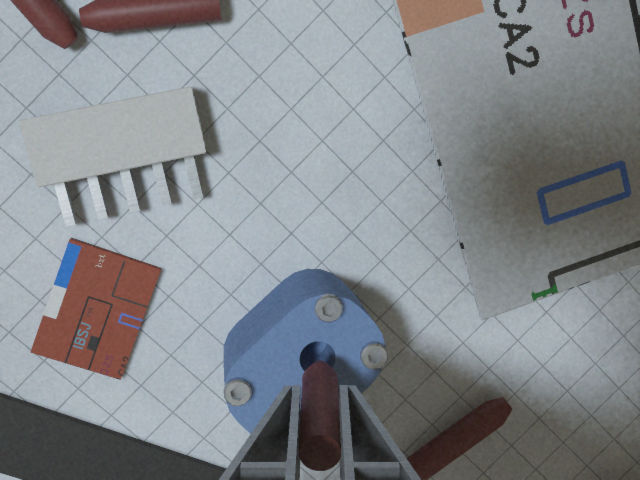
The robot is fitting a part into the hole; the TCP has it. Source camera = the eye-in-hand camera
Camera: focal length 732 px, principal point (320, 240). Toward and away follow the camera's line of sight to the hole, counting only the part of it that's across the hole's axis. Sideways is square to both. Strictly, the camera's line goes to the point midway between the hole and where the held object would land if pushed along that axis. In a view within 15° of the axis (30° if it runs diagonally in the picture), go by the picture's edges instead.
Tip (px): (320, 368)
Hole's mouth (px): (317, 358)
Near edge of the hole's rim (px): (311, 342)
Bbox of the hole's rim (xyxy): [299, 341, 335, 375]
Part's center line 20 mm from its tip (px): (320, 416)
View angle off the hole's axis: 21.8 degrees
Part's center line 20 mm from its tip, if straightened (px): (333, 404)
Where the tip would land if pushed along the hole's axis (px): (317, 362)

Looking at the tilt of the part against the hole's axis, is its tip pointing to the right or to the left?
Right

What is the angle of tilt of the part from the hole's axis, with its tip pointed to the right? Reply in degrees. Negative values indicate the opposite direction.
10.3

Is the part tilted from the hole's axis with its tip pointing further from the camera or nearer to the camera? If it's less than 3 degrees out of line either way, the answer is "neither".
Nearer

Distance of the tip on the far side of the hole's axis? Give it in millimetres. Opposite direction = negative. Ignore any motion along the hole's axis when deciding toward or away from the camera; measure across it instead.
0.8

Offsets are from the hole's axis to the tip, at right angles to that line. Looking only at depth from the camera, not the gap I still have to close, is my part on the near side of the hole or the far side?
It's on the far side.
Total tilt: 11.2 degrees
